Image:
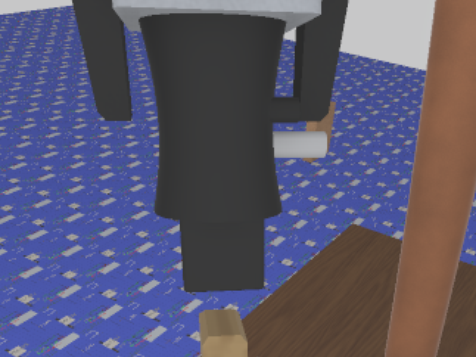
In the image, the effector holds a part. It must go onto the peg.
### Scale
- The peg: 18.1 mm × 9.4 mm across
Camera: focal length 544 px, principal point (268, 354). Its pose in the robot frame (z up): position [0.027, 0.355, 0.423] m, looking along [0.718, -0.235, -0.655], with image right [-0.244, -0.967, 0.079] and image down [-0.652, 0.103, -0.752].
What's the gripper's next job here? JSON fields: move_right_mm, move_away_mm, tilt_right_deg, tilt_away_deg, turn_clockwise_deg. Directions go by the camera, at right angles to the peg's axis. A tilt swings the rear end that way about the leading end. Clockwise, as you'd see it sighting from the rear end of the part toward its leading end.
{"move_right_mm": 0.0, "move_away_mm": 0.0, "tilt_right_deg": 0, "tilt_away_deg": 0, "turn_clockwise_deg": 0}

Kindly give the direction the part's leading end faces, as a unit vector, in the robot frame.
[-0.27, 0.00, -0.96]

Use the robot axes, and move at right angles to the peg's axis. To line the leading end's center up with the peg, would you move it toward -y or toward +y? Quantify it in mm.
0.0 mm

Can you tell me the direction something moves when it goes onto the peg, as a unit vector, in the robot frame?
[-0.27, 0.00, -0.96]

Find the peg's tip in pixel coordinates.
(221, 321)

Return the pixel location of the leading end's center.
(220, 272)

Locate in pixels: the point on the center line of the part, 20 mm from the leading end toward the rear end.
(217, 174)

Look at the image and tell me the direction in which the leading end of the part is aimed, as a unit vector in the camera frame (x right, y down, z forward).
[-0.01, 0.90, 0.43]

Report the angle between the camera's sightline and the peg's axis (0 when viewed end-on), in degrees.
67.7

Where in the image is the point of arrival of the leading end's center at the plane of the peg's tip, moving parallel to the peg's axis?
(221, 321)

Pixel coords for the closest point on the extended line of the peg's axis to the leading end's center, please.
(220, 272)
